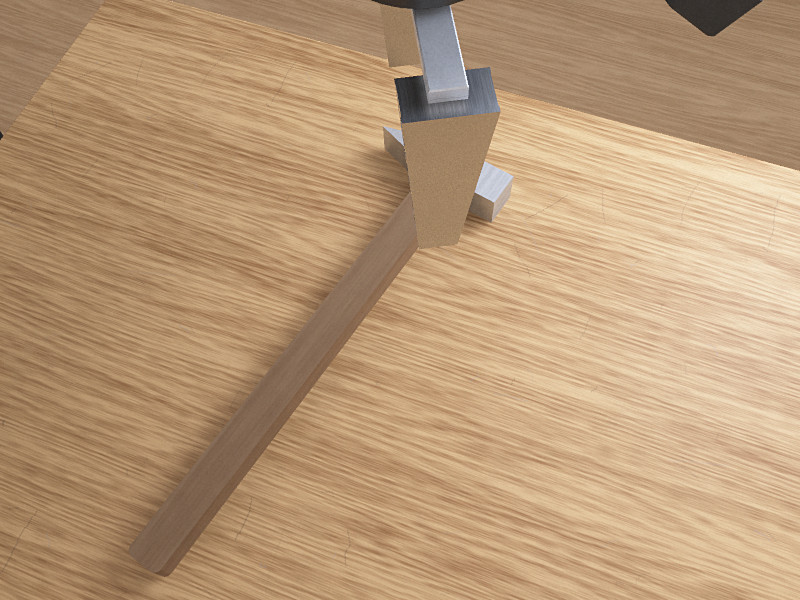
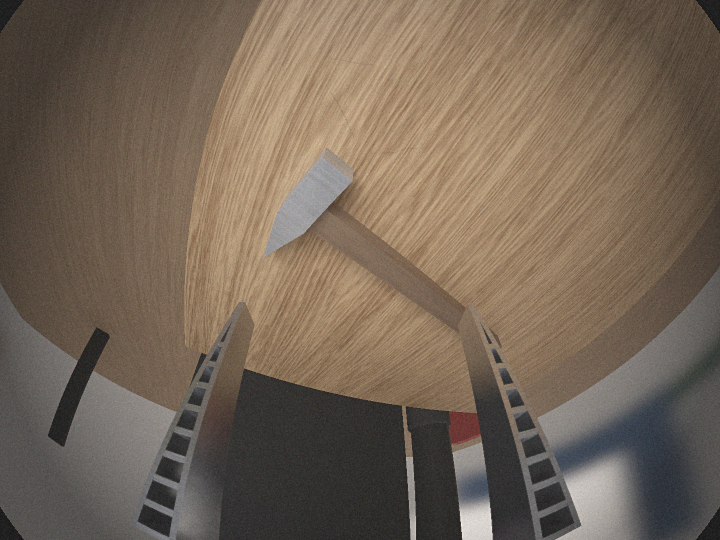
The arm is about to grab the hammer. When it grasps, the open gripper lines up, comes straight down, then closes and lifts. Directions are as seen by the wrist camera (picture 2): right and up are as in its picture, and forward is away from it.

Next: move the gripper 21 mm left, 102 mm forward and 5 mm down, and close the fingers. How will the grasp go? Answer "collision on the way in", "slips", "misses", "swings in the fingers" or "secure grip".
misses
